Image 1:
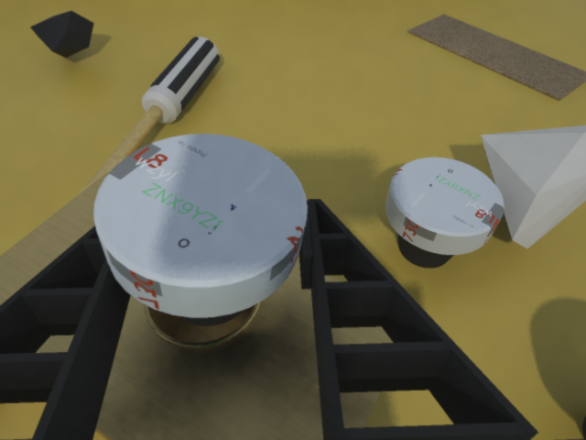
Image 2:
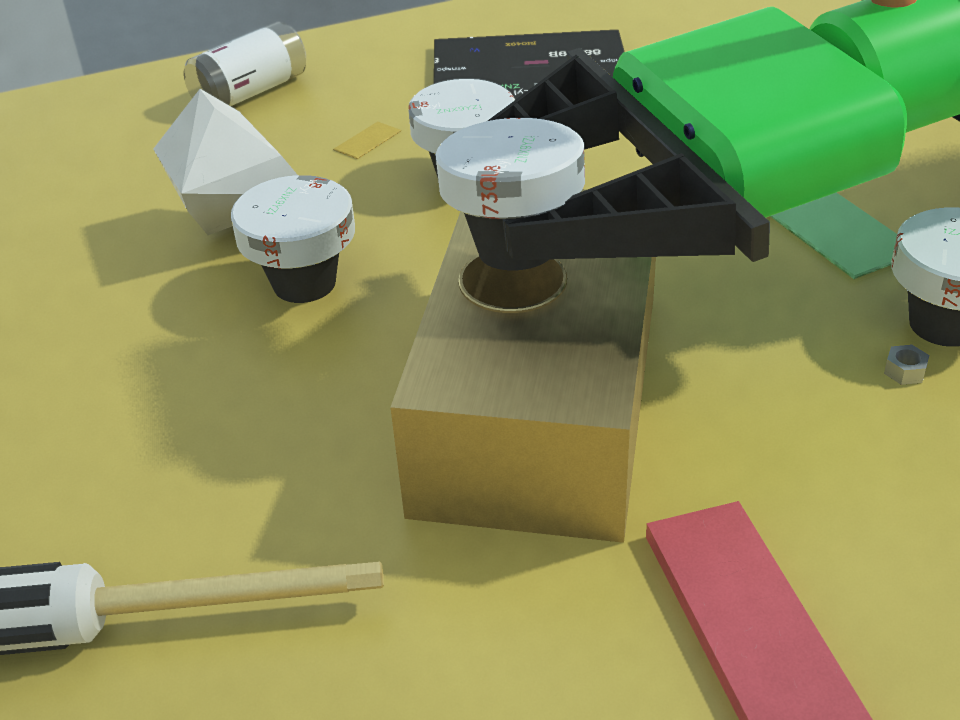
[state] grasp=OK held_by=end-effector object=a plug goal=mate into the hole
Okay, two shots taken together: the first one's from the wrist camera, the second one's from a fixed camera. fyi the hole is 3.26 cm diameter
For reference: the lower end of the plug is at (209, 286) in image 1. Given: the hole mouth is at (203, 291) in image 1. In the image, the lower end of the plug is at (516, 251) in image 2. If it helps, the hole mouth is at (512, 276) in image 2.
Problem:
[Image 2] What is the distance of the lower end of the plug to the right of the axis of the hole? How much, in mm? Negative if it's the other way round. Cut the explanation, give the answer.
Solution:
1.6
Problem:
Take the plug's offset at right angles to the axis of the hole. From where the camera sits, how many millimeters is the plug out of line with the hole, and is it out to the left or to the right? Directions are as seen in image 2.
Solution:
1.6 mm, to the right
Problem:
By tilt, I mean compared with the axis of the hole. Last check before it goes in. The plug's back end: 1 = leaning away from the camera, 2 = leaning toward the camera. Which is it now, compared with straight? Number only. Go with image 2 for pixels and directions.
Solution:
1
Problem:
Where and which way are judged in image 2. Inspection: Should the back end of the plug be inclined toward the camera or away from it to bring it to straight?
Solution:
The back end should be inclined 6° toward the camera.
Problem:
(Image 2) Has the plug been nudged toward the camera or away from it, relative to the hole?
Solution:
Away from it
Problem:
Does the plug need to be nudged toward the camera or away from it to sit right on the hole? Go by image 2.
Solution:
Toward it
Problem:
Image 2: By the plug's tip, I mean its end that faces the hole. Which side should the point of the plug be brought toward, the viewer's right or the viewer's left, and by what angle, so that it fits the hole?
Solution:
The viewer's left, 2°
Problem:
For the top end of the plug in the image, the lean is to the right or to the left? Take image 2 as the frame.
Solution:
left
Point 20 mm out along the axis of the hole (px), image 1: (192, 250)
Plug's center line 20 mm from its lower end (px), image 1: (207, 242)
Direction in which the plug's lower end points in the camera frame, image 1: [-0.12, 0.65, 0.75]
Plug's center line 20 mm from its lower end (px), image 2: (512, 195)
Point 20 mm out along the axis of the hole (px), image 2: (510, 224)
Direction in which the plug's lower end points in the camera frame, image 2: [0.08, 0.82, 0.56]
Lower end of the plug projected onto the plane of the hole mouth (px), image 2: (517, 269)
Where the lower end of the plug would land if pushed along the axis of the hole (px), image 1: (212, 299)
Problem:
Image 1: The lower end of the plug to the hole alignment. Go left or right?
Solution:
Left
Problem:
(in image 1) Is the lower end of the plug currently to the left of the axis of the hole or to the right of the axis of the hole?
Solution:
Right
